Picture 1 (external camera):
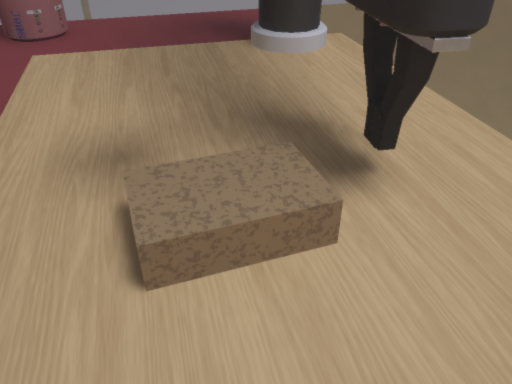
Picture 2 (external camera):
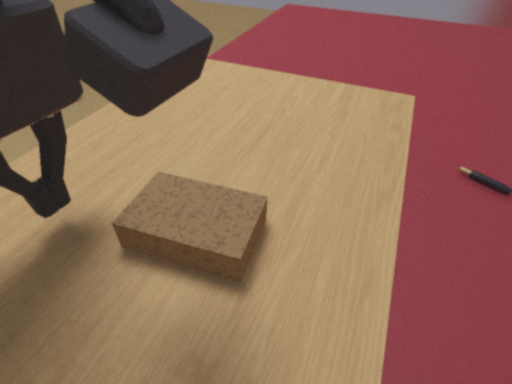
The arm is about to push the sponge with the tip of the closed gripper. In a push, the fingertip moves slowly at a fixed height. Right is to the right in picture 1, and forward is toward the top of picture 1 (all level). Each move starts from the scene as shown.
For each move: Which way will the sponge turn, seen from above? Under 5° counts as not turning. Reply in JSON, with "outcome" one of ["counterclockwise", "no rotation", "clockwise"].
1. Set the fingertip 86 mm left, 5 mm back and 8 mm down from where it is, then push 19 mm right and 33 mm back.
{"outcome": "clockwise"}
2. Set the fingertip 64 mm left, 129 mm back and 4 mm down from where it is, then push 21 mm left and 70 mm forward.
{"outcome": "counterclockwise"}
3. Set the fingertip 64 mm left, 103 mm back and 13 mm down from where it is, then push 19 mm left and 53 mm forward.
{"outcome": "counterclockwise"}
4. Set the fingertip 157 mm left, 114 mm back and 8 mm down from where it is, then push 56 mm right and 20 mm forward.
{"outcome": "counterclockwise"}
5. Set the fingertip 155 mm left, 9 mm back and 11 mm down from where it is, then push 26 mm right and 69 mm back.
{"outcome": "counterclockwise"}
